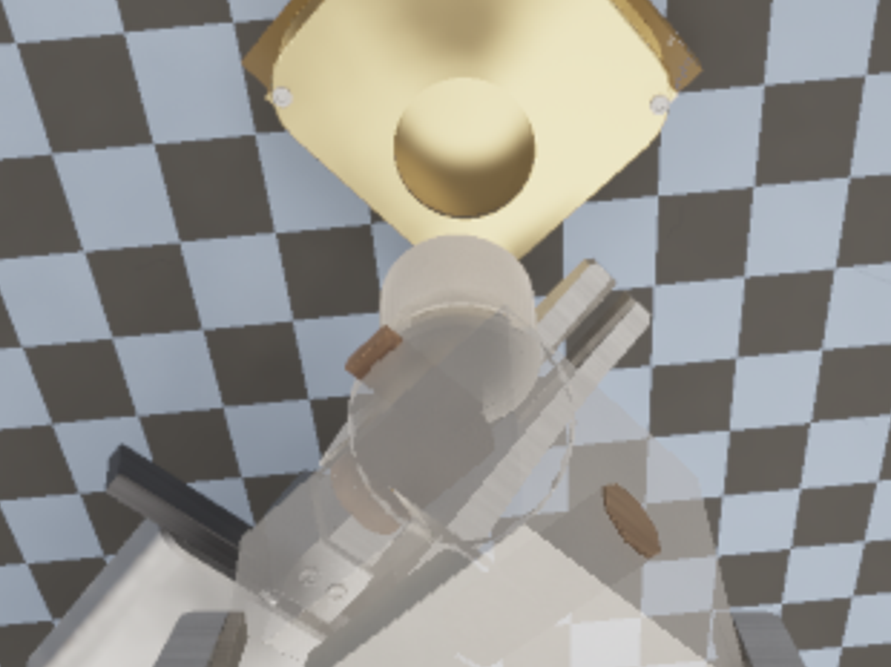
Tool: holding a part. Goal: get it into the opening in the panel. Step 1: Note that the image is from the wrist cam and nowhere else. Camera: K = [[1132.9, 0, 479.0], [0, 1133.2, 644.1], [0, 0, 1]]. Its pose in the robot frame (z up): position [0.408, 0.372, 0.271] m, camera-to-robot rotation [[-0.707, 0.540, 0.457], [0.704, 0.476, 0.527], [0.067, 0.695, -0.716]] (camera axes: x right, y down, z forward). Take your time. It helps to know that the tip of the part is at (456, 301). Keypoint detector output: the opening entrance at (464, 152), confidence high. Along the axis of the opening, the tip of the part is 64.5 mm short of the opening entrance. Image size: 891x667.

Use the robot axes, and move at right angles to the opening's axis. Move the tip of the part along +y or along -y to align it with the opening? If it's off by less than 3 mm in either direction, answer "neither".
neither
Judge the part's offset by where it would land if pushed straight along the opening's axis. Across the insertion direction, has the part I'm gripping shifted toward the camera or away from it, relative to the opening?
It has shifted toward the camera.
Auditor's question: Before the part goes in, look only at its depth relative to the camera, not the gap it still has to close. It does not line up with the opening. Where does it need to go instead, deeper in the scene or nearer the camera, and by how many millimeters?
Deeper in the scene, 2 mm
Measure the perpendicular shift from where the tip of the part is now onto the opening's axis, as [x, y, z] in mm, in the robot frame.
[1.2, 2.3, -0.1]
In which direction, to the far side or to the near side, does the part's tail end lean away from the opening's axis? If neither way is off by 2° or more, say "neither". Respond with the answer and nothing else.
neither
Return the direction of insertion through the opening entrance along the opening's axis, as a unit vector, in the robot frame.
[-0.09, 0.00, -1.00]
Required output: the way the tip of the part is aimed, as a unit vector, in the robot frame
[-0.07, -0.03, -1.00]
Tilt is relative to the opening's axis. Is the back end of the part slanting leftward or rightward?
It slants rightward.
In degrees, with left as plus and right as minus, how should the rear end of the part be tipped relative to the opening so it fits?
+2.0°
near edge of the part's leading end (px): (458, 233)
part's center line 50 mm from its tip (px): (464, 483)
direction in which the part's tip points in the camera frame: [-0.04, -0.74, 0.67]
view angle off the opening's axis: 24.4°
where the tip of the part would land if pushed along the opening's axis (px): (460, 140)
